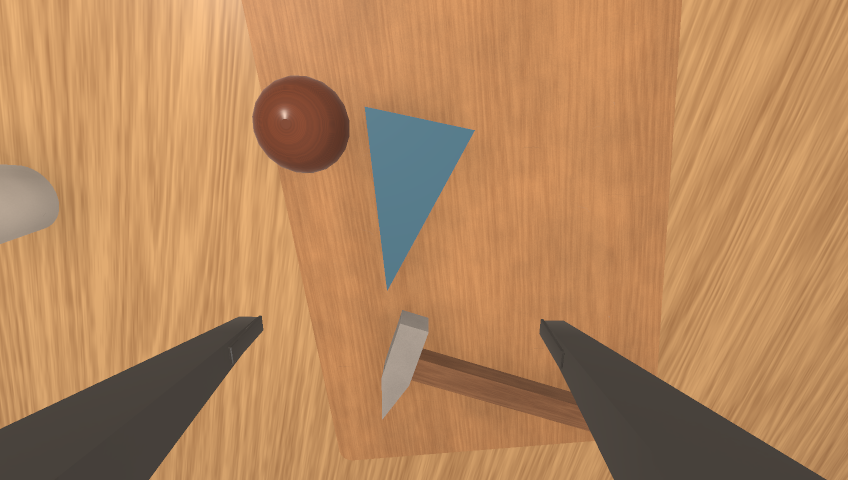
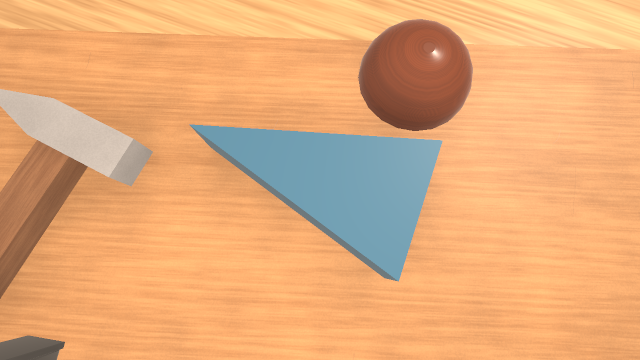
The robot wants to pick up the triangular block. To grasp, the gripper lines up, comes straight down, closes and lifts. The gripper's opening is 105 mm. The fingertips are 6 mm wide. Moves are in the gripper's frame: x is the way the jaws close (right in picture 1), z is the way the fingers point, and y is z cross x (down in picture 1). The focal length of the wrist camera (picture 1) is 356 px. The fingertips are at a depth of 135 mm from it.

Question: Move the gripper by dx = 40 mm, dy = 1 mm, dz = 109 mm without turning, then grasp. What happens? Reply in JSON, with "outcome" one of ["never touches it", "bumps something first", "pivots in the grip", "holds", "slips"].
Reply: {"outcome": "bumps something first"}

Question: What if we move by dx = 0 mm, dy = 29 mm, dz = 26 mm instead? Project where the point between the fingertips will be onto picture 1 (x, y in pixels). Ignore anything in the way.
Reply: (405, 352)

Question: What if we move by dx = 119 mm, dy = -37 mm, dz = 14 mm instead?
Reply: (711, 222)
